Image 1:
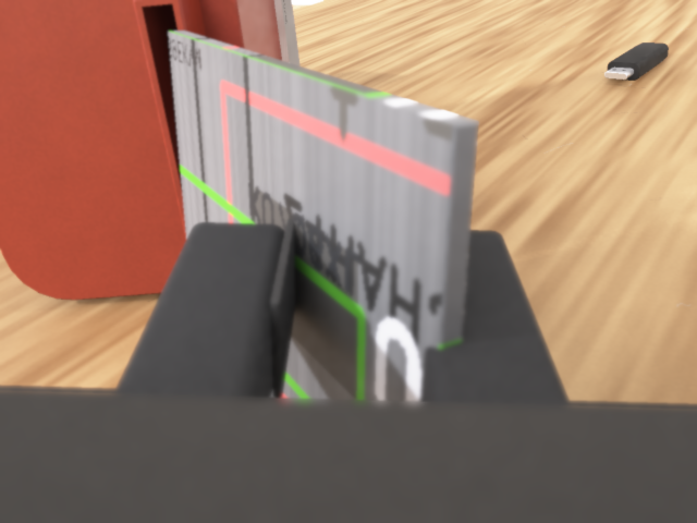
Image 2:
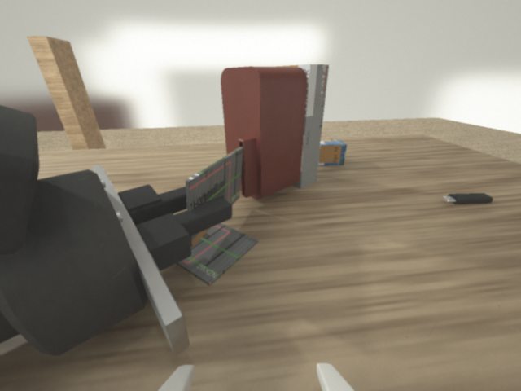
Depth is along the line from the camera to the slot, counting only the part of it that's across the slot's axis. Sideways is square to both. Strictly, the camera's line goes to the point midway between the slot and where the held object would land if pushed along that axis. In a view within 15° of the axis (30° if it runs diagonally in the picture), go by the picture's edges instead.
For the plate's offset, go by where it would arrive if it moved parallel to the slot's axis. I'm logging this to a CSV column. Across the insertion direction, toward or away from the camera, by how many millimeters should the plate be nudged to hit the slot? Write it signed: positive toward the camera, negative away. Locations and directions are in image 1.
2

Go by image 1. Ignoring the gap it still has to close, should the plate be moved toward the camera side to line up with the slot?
Yes

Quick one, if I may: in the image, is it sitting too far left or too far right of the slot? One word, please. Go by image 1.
right

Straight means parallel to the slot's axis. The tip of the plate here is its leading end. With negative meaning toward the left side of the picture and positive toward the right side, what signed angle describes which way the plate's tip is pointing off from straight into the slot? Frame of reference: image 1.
-22.6°

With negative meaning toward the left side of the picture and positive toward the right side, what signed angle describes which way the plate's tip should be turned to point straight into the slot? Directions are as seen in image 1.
+22.6°

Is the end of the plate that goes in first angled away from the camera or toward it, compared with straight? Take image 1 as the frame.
away

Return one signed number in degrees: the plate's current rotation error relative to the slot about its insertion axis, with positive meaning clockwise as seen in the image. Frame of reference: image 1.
7.0

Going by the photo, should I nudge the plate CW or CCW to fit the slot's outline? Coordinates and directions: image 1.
Nudge it 7.0° CCW.
